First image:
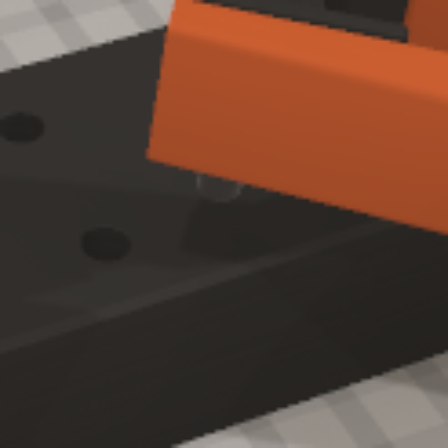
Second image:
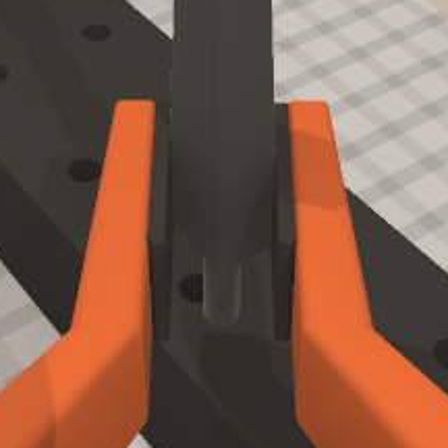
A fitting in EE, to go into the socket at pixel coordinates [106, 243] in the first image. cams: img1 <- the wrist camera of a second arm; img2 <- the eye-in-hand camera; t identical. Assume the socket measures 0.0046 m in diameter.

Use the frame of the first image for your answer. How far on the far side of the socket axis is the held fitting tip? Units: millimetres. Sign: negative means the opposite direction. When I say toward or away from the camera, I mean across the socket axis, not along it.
+1.5
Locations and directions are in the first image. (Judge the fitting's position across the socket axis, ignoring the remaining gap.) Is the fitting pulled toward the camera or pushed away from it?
pushed
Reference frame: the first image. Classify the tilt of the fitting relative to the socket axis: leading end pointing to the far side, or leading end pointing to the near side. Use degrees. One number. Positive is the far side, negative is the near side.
+3
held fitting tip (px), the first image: x=218, y=186
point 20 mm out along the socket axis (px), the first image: x=117, y=73
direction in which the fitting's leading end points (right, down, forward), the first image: [-0.06, 0.67, 0.74]
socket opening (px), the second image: x=197, y=287
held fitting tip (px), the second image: x=221, y=312
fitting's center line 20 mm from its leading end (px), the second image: x=221, y=188
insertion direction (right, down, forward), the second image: [-0.05, 0.84, 0.54]
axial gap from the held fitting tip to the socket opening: 6.7 mm
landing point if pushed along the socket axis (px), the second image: x=218, y=351
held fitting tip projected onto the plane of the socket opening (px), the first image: x=212, y=241
